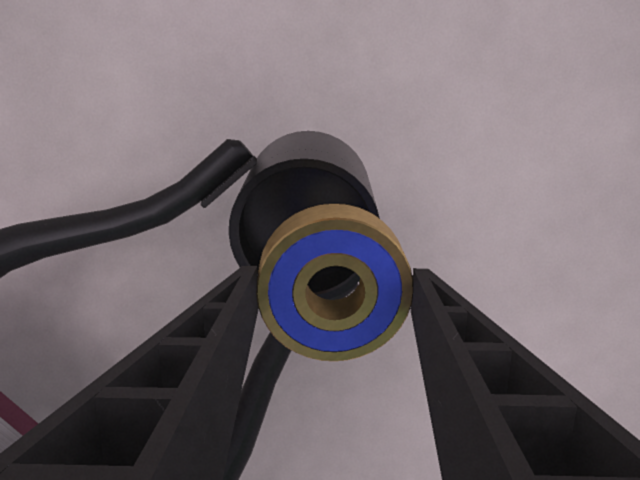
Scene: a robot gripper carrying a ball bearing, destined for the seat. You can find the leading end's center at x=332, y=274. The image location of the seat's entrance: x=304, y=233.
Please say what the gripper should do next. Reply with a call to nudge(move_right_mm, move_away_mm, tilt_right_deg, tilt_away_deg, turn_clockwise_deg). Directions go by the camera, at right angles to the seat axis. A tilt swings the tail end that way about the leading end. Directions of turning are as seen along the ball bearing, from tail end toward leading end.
nudge(-6.1, -2.4, -2, 0, 0)

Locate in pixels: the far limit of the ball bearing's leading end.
x=330, y=339

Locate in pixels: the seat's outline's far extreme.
x=303, y=293

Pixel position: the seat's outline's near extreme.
x=305, y=168

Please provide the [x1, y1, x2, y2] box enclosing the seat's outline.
[238, 168, 371, 293]

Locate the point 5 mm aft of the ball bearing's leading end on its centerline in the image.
x=334, y=285

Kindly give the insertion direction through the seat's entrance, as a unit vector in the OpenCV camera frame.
[0.01, -0.34, 0.94]

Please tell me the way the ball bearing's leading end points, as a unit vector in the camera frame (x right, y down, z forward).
[-0.03, -0.34, 0.94]

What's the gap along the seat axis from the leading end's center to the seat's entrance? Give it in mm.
17.0 mm

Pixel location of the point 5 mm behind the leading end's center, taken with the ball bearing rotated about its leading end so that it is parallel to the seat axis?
x=333, y=285

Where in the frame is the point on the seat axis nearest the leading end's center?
x=302, y=262

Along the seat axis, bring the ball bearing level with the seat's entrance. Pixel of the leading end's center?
x=331, y=244
